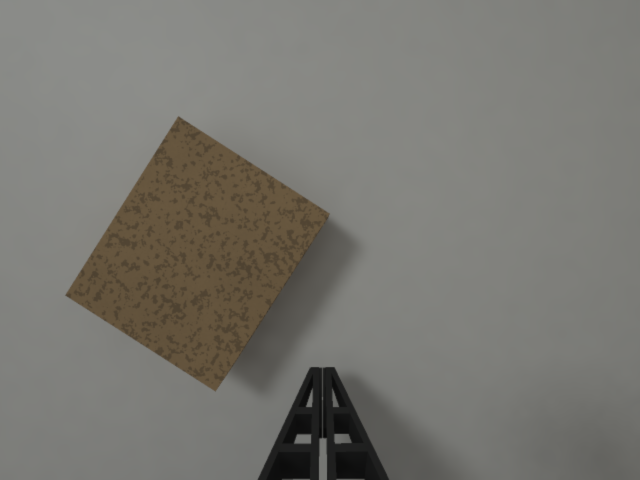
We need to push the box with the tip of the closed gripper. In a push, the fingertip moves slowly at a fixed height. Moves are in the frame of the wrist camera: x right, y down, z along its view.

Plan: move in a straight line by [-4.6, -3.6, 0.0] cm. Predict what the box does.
It slides, and turns clockwise by about 20° (seen from above).

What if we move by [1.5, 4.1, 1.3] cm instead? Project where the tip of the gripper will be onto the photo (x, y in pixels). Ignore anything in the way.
[354, 451]

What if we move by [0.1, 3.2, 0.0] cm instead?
[324, 453]
